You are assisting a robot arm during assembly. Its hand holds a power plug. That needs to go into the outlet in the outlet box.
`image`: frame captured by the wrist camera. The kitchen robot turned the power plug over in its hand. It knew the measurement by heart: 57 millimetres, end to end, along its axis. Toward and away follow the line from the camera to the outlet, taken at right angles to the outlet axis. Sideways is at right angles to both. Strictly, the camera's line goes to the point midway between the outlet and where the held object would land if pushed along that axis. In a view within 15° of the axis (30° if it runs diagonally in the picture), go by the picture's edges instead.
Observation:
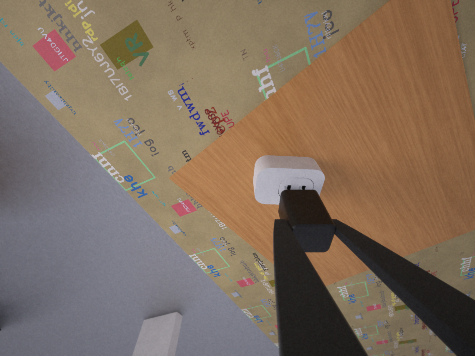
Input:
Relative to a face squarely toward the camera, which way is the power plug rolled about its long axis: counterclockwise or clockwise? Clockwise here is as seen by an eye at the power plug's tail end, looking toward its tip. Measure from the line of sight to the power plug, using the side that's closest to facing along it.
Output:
clockwise
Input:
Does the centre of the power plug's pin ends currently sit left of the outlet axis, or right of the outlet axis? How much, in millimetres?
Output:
left, 3.0 mm
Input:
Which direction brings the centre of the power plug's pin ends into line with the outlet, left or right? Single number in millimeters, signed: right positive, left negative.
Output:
3.0
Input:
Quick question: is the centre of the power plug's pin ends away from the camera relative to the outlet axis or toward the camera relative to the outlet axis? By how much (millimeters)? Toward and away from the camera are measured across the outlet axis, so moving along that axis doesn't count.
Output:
toward, 1.9 mm
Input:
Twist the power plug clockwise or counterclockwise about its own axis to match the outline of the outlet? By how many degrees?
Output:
clockwise, 3°
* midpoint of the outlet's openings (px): (295, 189)
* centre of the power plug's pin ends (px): (292, 188)
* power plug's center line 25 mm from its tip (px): (299, 207)
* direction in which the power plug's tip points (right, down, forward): [0.00, -0.54, 0.84]
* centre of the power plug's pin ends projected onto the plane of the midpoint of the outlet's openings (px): (291, 188)
